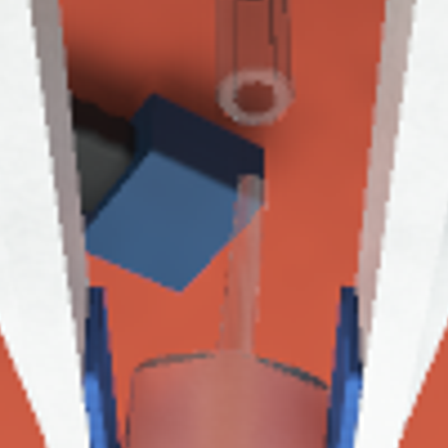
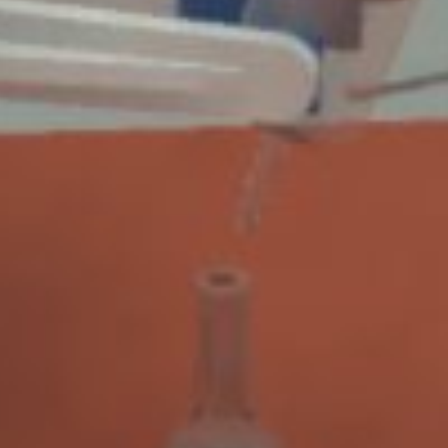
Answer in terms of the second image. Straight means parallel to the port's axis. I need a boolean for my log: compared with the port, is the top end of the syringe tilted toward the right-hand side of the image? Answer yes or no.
yes
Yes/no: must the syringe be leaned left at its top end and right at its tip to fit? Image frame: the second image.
yes
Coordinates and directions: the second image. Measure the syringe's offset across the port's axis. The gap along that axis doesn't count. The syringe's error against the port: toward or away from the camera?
Toward
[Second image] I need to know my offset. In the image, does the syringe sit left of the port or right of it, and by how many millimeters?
Right of it, 2.9 mm
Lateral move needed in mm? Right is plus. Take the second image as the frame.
-2.9 mm
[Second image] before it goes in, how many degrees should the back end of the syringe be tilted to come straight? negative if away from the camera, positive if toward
-12°
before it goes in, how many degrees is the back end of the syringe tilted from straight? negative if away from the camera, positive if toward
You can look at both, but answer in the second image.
+12°
